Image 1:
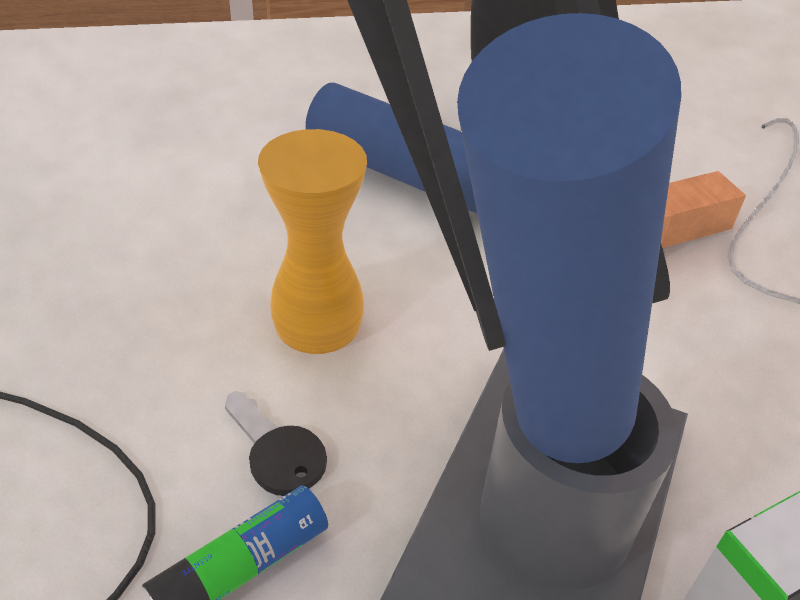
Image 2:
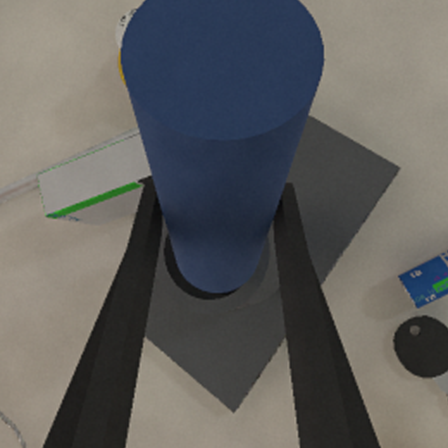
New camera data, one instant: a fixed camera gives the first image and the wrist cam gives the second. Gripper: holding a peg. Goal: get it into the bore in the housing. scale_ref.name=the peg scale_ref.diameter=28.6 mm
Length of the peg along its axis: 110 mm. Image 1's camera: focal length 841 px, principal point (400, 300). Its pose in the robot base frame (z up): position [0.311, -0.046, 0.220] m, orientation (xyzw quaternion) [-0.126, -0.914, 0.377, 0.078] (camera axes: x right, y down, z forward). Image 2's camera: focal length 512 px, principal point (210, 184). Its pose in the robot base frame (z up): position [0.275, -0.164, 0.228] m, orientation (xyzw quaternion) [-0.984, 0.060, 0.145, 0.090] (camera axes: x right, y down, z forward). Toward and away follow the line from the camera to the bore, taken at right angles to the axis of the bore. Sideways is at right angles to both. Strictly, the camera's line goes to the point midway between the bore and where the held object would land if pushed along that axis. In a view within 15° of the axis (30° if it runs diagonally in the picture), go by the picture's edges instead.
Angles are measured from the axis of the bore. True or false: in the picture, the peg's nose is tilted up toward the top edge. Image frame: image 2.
False
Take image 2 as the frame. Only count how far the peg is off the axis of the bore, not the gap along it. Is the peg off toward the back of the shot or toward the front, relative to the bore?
Toward the front
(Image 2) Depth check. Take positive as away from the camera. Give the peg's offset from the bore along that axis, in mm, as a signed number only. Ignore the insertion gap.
-5
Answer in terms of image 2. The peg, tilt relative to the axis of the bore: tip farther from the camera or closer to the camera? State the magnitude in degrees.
Farther, 15°
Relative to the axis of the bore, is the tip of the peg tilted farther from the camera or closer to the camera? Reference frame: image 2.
Farther
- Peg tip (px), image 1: (575, 405)
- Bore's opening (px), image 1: (589, 417)
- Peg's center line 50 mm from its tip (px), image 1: (572, 308)
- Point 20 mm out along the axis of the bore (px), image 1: (607, 364)
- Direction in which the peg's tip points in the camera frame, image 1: [0.19, 0.48, 0.86]
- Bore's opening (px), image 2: (208, 250)
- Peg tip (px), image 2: (217, 250)
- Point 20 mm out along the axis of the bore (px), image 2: (189, 248)
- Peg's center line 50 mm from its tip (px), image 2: (218, 198)
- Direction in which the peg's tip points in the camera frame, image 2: [0.01, 0.38, 0.93]
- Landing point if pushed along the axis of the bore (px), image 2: (221, 251)
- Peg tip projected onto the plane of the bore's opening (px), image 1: (571, 419)
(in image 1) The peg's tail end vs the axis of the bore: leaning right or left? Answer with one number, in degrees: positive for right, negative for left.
-7
